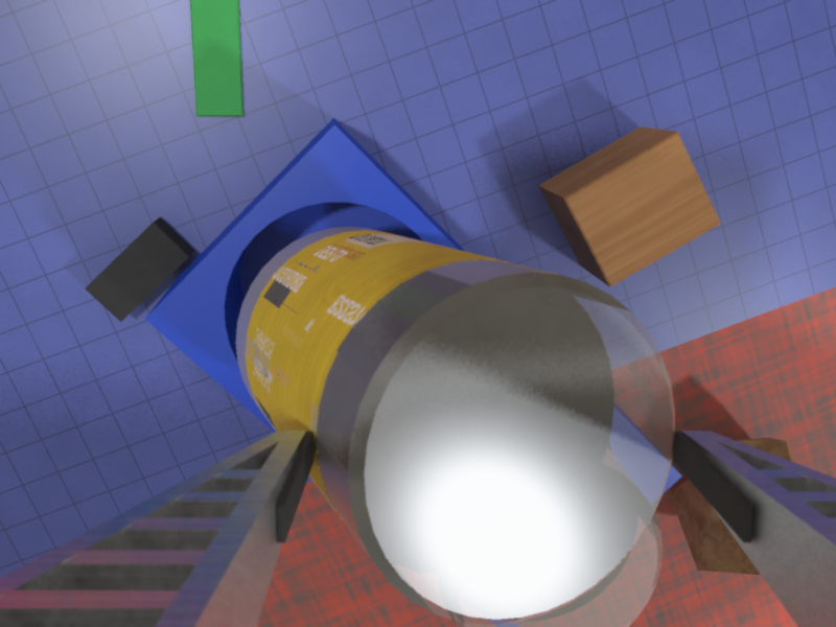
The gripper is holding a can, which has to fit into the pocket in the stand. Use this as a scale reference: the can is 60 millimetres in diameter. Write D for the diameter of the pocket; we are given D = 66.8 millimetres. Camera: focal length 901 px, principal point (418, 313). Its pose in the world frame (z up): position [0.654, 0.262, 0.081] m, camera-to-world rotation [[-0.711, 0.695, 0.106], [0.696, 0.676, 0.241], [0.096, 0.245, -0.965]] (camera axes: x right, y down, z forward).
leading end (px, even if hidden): (345, 336)
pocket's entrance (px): (338, 313)
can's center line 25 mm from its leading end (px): (373, 354)
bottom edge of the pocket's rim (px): (340, 419)
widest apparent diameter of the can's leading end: 205 px
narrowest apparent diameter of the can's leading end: 192 px
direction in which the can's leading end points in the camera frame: [-0.35, -0.16, 0.92]
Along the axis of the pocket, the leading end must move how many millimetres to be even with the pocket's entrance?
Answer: Unclear from nearly end-on: probably 12 to 40 mm. A side view would settle it.
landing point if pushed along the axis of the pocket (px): (343, 315)
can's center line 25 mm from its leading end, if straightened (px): (347, 363)
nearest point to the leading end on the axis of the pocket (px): (339, 334)
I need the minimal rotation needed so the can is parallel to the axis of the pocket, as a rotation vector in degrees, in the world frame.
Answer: [8, 14, 0]
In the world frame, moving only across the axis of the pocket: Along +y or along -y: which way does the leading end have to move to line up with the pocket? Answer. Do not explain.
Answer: -y
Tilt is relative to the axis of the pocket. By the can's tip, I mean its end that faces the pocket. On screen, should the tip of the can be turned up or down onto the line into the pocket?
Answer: up
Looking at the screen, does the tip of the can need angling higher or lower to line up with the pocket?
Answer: Higher
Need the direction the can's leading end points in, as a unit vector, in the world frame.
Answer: [0.24, -0.13, -0.96]
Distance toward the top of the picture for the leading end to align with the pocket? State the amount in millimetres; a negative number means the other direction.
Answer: 0
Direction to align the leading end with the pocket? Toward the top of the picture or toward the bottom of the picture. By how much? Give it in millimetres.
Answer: 0 mm
